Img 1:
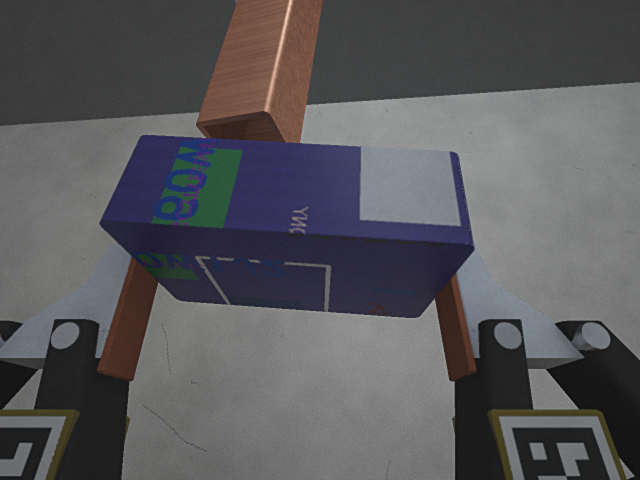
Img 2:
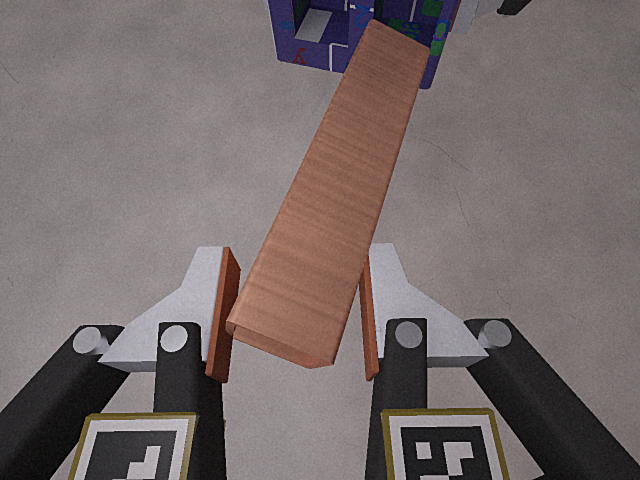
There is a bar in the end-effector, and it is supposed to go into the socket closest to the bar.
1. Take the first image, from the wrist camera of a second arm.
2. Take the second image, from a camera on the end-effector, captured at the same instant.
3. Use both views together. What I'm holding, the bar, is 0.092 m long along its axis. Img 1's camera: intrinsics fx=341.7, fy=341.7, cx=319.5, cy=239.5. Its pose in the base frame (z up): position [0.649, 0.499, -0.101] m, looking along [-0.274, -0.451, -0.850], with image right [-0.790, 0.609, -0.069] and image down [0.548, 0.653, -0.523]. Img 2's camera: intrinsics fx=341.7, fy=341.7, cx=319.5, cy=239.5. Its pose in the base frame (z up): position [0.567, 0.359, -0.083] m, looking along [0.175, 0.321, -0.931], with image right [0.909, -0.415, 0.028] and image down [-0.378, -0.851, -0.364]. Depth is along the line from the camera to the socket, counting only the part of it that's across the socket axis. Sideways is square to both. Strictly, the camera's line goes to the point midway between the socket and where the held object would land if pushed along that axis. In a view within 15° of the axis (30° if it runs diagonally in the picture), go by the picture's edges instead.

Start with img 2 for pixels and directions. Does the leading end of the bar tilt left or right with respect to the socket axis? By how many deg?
Right, 2.0 degrees

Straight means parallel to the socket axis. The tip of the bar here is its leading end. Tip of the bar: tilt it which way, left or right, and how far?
2.0° to the left

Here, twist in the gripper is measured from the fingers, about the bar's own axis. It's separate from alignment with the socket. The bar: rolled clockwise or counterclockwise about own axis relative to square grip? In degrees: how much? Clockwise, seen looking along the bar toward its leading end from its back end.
Clockwise, 17.0 degrees

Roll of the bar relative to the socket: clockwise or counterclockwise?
Clockwise

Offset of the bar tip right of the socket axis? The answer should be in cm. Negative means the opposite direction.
-0.16

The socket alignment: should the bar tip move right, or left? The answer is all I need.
Right

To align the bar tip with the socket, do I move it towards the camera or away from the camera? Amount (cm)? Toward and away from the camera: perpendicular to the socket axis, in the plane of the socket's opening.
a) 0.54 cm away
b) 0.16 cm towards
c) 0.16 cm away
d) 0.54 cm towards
b

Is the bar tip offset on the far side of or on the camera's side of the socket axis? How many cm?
Far side, 0.16 cm

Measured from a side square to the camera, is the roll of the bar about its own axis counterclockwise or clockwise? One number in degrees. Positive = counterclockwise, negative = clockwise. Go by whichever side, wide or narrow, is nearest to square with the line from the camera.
-5.5

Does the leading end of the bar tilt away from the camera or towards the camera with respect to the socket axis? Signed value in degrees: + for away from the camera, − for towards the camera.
4.6
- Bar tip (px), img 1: (249,145)
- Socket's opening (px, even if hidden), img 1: (229,185)
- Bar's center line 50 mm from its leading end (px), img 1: (278,23)
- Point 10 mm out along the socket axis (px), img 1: (237,154)
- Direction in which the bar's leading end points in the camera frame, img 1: [-0.10, 0.90, -0.42]
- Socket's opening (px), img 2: (402,29)
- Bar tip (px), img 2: (386,62)
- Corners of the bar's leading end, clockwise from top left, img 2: (370,17), (432,49), (399,100), (347,73)
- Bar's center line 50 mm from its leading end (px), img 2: (338,183)
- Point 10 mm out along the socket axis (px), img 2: (396,49)
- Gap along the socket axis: 1.47 cm
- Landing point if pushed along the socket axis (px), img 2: (396,32)
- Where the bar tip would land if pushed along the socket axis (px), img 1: (237,190)
